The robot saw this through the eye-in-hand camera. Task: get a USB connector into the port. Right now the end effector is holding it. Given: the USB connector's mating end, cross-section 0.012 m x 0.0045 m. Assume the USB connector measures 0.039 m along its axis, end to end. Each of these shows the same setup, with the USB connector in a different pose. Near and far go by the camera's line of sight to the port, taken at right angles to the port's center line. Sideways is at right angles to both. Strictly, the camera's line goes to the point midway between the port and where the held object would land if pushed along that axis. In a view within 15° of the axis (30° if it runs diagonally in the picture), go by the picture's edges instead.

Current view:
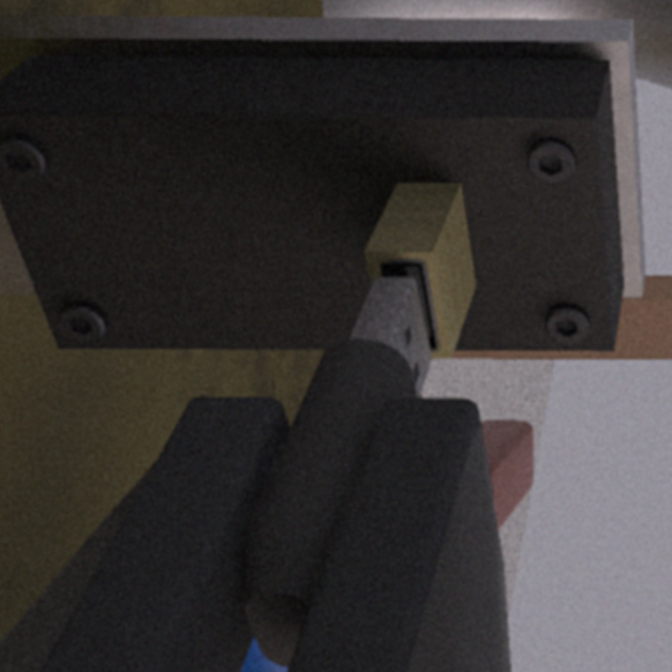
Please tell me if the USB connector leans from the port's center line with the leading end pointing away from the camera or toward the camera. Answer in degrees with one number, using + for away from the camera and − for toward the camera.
-2.7
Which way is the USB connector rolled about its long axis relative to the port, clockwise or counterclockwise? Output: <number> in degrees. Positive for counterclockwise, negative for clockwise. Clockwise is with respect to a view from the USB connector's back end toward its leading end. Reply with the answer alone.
0.0
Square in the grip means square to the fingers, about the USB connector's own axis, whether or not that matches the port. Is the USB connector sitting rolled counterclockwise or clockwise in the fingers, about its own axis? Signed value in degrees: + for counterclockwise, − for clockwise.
0.0
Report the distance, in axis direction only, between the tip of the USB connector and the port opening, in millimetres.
2.3 mm

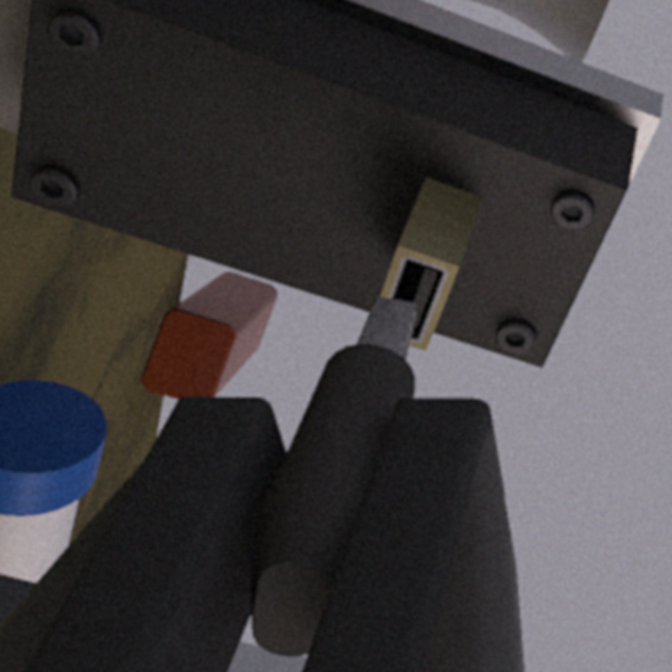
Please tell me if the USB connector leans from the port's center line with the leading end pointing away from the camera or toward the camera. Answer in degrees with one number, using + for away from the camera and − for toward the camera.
10.2
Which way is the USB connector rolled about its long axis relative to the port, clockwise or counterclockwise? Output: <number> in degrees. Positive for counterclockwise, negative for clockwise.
7.6
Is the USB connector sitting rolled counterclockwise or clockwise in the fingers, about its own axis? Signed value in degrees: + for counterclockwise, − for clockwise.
-16.0
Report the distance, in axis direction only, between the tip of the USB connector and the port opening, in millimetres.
12.6 mm

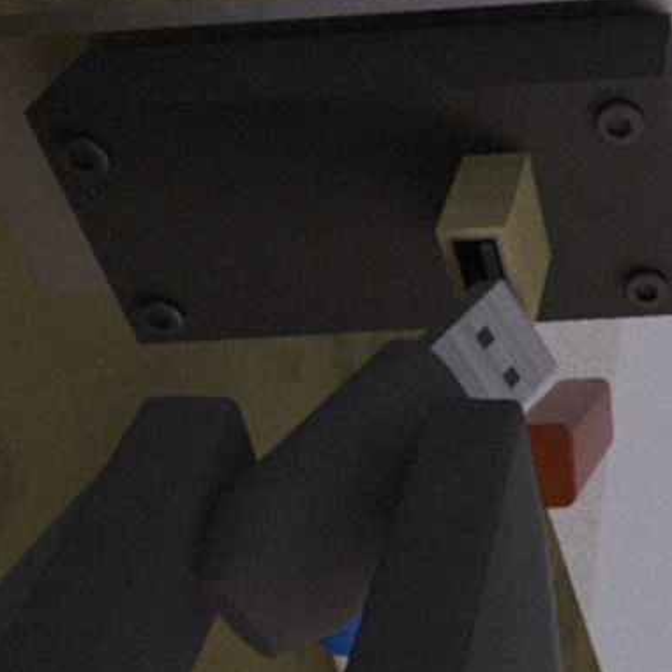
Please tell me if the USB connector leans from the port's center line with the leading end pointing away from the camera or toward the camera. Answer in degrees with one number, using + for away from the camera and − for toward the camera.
-14.2
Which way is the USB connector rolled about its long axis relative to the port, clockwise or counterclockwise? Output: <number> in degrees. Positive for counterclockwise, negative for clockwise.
23.5
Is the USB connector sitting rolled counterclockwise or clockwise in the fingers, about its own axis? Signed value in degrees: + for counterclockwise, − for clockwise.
29.4
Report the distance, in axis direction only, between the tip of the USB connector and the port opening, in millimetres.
3.1 mm

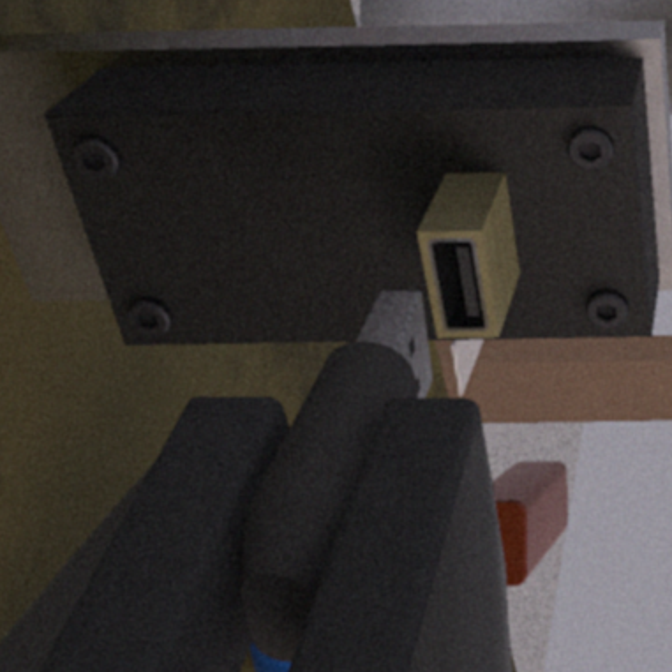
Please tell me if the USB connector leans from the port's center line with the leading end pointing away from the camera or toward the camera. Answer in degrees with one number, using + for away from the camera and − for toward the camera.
0.0
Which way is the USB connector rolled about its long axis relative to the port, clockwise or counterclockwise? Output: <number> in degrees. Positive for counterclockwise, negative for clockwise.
-3.1
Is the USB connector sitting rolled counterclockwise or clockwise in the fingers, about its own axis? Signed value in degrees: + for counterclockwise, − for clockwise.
-1.4
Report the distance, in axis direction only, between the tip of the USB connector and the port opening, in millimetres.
9.8 mm

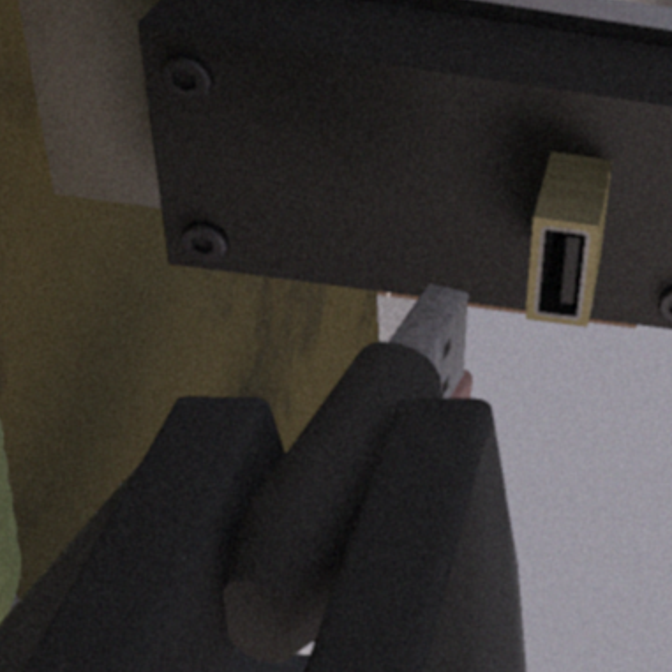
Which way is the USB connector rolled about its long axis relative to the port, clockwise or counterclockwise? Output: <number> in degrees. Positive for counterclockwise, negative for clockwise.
-0.4
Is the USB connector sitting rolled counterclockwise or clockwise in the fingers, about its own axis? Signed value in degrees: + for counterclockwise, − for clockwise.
-9.8
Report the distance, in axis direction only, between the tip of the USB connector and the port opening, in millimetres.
9.3 mm

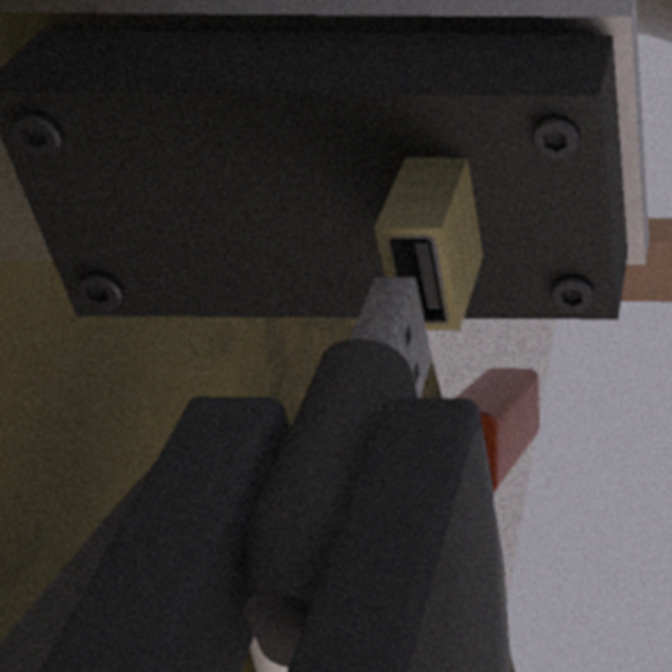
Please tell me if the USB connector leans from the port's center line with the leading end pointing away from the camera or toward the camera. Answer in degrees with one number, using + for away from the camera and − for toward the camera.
0.0
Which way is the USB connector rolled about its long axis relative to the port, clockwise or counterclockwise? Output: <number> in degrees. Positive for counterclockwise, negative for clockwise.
0.0
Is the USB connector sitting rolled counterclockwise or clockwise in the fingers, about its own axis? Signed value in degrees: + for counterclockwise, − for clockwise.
0.0
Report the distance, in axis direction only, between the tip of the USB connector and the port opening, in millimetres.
6.7 mm

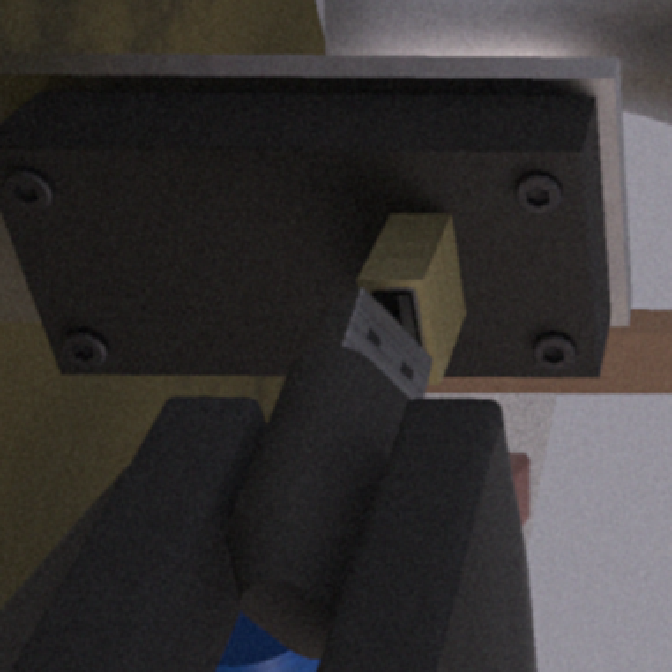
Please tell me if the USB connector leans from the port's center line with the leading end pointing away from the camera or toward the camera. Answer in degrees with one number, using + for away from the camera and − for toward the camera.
2.5
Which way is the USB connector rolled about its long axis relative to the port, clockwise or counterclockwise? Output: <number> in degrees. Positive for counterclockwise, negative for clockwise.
31.4
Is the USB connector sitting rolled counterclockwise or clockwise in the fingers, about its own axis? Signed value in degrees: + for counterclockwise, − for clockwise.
31.4
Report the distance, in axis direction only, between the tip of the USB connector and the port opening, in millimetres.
4.9 mm

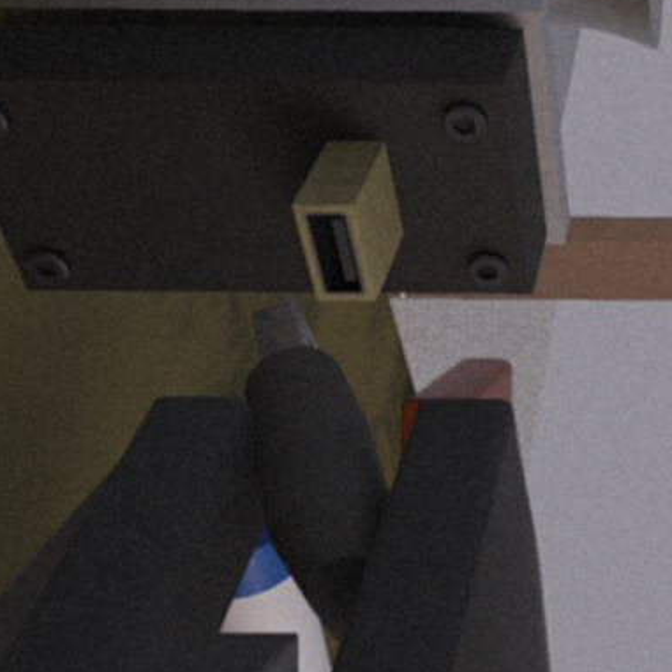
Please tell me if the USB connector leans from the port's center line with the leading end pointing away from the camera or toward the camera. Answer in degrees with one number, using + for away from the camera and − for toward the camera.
18.2
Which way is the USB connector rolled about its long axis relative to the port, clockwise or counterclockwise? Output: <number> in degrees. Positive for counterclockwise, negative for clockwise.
10.5
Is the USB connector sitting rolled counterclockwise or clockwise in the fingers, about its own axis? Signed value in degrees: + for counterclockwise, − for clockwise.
11.8
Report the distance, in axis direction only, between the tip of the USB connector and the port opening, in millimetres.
19.9 mm
